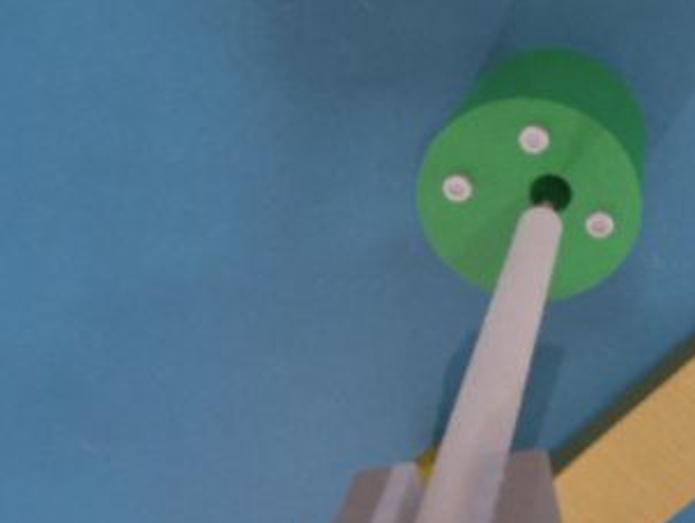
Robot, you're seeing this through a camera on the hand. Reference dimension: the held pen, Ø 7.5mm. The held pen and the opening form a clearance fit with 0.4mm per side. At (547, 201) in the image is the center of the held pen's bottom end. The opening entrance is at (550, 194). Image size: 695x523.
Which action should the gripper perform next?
It's lined up and straight, so guide it straight in.
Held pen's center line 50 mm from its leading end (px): (501, 359)
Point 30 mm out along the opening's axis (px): (526, 273)
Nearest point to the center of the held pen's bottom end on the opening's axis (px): (548, 201)
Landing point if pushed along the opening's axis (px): (550, 194)
